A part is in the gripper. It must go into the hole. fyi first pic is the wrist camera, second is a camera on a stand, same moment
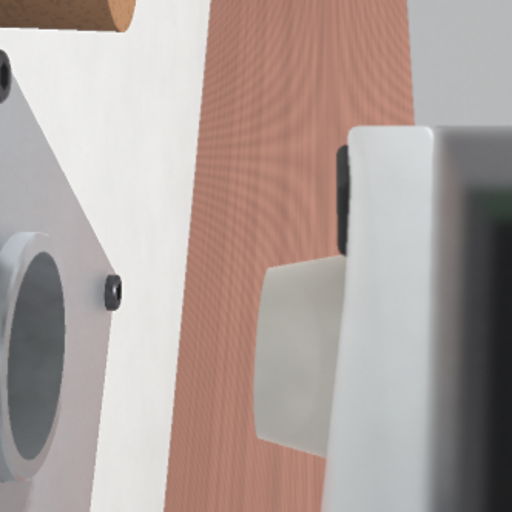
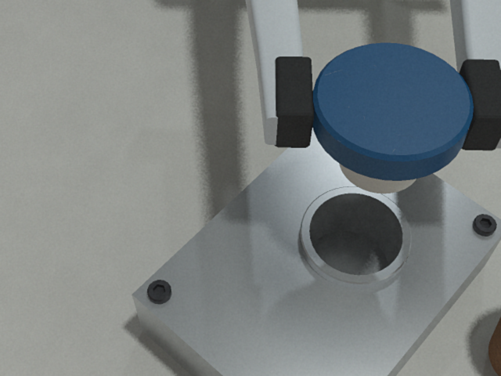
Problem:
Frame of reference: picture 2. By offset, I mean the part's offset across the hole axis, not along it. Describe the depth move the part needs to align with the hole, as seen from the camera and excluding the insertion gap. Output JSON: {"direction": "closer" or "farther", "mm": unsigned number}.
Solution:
{"direction": "closer", "mm": 5}
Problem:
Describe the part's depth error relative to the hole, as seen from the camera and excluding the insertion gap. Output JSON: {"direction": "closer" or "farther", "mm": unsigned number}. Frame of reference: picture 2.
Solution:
{"direction": "farther", "mm": 5}
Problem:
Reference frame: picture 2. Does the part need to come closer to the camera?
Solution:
Yes.
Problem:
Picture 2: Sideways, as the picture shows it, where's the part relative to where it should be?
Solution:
Too far right
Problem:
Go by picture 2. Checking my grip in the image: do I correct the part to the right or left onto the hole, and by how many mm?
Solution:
Left, 1 mm
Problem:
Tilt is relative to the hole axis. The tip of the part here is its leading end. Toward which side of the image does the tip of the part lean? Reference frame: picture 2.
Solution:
Right
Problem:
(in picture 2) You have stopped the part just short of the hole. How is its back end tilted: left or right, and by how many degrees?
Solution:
Left, 2.3°
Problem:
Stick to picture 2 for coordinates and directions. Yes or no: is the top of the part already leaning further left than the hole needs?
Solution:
yes
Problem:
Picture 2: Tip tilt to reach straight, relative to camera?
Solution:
2.9° away from the camera.
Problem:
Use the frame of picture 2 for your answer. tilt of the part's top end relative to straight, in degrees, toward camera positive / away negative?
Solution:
-2.9°
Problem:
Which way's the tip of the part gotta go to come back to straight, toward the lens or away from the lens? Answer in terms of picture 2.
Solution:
Away
